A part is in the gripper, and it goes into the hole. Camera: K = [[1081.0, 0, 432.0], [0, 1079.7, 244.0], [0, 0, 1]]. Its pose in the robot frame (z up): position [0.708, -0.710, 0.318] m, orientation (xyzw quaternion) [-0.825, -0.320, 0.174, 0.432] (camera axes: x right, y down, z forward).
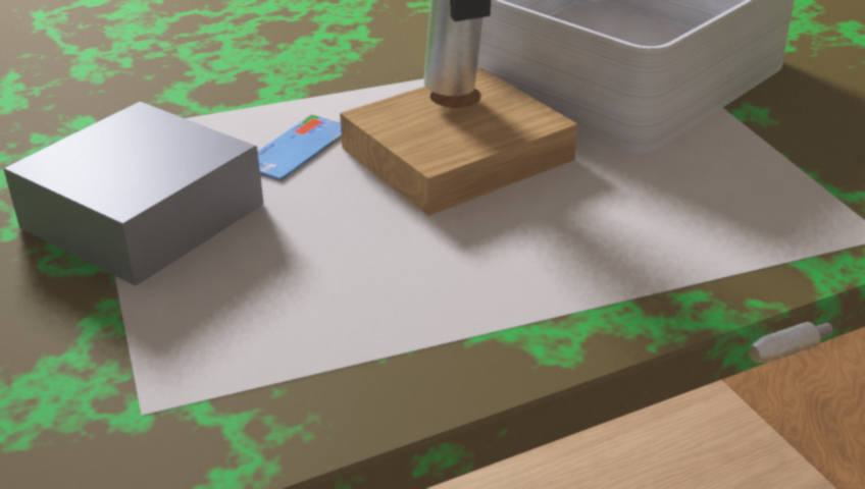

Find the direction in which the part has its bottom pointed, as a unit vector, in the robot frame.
[-0.07, -0.06, -1.00]
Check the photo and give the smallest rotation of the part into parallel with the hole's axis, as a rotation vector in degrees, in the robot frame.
[4, -4, 0]
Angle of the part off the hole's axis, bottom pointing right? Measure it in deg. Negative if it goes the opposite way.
-5
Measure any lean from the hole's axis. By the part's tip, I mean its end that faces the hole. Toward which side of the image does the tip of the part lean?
Left
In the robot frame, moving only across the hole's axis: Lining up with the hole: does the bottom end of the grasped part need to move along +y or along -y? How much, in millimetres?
6 mm +y
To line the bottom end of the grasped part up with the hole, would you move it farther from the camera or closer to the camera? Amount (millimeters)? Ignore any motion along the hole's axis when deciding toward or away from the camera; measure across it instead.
5 mm farther
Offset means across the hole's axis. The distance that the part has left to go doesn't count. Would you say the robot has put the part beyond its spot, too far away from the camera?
No
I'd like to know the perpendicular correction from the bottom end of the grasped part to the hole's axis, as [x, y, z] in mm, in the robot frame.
[-0.3, 6.2, 0.0]
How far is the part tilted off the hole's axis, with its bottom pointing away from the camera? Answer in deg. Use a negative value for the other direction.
0
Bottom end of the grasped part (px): [449, 84]
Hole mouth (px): [455, 95]
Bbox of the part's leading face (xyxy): [423, 72, 475, 95]
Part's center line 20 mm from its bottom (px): [452, 53]
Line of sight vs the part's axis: 64°
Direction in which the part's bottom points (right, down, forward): [-0.08, 0.82, 0.56]
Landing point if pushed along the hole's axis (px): [449, 99]
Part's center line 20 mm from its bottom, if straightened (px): [449, 52]
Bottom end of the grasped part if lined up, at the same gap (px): [455, 80]
